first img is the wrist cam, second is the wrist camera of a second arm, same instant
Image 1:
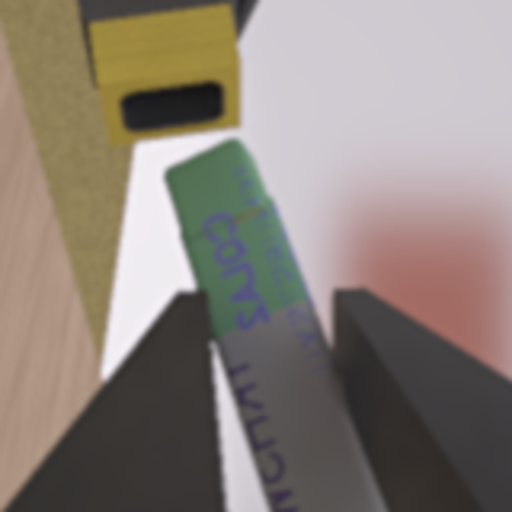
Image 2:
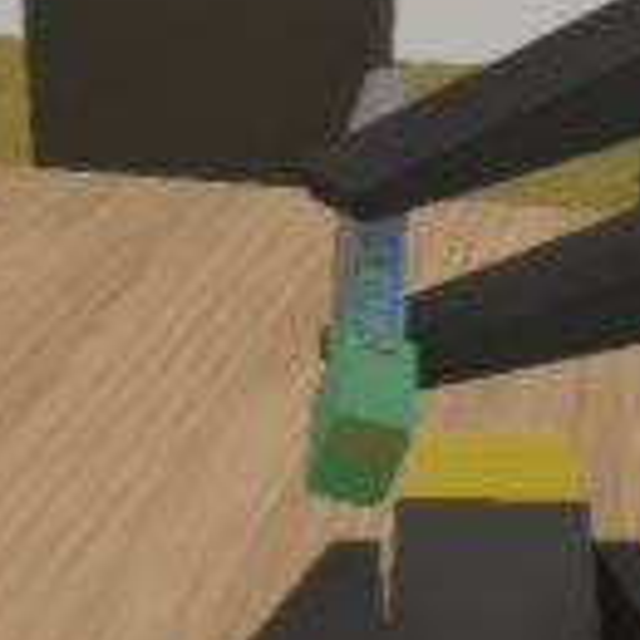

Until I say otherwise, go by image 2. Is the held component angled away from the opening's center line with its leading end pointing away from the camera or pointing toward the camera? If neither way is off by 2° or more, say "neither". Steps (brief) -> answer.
Leading end at (358,463)
50 mm back along its center line: (371,206)
If it were straight, that would be at (381,246)
The difference has a component of 41.0 px toward the camera
At about 5.98 px/mm, that's 41.0 / 5.98 = 6.9 mm
Its tail end leans asin(6.9 / 50) = 8° that way, so its leading end points away from the camera
=> away

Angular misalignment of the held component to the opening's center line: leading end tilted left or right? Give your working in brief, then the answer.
Leading end at (358,463)
50 mm back along its center line: (371,206)
If it were straight, that would be at (381,246)
The difference has a component of 11.2 px left
At about 6.92 px/mm, that's 11.2 / 6.92 = 1.6 mm
Its tail end leans asin(1.6 / 50) = 2° that way, so its leading end points right
=> right

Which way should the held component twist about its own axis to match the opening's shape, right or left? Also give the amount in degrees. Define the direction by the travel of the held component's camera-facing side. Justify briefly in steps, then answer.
Across its leading end, its midline runs from (319,453) to (397,472)
Matched to the opening, that would run from (317,463) to (399,462)
So it's rolled about 20° right
=> left, 20°

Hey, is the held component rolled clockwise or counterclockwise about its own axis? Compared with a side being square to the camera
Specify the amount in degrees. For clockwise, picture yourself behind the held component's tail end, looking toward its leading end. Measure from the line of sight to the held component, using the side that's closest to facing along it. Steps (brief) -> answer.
Across its leading end, its midline runs from (319,453) to (397,472)
Square to the camera, that would run from (317,461) to (399,465)
So it's rolled about 15° counterclockwise
=> counterclockwise, 15°

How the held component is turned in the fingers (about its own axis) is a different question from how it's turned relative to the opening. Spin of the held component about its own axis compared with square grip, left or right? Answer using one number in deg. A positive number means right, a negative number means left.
21

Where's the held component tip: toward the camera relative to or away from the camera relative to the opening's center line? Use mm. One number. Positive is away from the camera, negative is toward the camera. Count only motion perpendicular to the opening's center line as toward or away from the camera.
-4.1
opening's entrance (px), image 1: (173,107)
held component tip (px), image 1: (207,163)
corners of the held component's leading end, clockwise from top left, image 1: (159,170), (235,134), (253,157), (180,191)
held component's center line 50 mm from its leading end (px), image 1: (298,423)
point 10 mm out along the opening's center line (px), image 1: (181,157)
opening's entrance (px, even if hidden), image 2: (490,506)
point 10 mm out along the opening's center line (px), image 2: (491,454)
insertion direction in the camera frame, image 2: [-0.07, 0.61, -0.79]
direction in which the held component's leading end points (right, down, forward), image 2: [-0.04, 0.71, -0.70]
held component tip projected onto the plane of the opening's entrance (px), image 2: (357,472)
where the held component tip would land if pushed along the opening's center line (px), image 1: (205,155)

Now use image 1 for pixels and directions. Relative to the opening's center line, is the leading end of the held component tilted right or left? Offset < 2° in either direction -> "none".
left

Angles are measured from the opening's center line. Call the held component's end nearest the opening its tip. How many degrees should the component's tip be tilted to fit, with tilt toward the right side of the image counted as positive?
8°

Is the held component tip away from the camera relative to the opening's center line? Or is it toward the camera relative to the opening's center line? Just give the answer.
away

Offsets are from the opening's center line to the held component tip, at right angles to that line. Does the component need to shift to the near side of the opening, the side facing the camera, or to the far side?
near
